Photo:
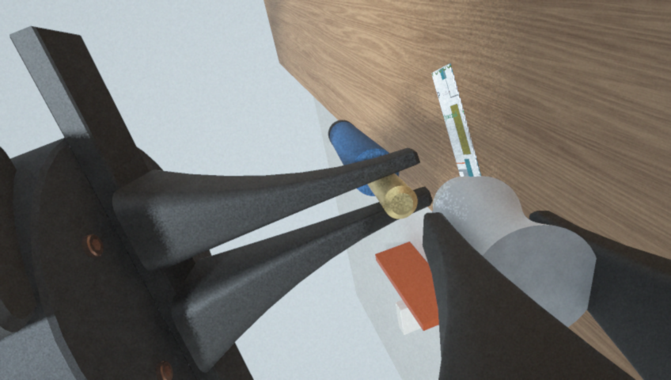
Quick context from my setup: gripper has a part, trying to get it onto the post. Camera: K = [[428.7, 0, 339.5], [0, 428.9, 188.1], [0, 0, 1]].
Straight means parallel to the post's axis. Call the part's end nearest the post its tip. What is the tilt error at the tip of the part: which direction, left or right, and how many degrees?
Right, 4.2°

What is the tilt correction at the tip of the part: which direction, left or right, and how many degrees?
Left, 4.2°

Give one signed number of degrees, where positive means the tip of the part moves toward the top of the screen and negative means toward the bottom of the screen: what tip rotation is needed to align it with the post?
-3.0

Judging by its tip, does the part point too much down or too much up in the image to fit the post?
up
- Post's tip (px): (401, 204)
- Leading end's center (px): (461, 203)
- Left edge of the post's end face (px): (390, 204)
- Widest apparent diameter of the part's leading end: 59 px
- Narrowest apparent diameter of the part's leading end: 53 px
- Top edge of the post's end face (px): (402, 193)
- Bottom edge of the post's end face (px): (401, 215)
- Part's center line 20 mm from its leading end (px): (493, 239)
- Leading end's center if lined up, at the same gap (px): (404, 206)
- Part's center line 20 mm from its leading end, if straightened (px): (501, 233)
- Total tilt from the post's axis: 5.1°
